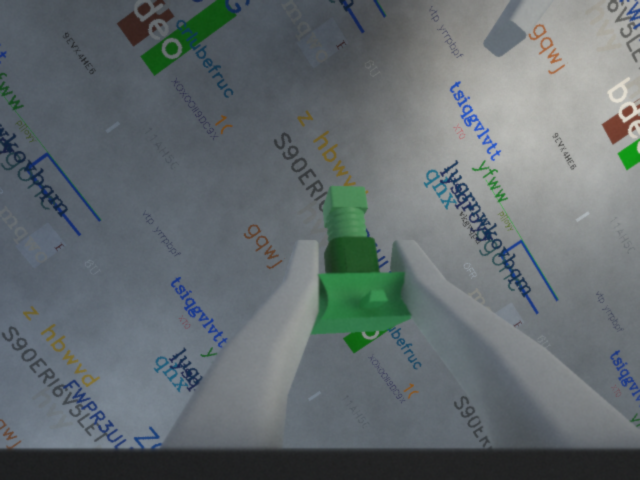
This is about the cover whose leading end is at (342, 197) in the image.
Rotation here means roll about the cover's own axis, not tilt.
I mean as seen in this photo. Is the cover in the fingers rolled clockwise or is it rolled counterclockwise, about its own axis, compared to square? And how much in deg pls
Clockwise, 8.8°
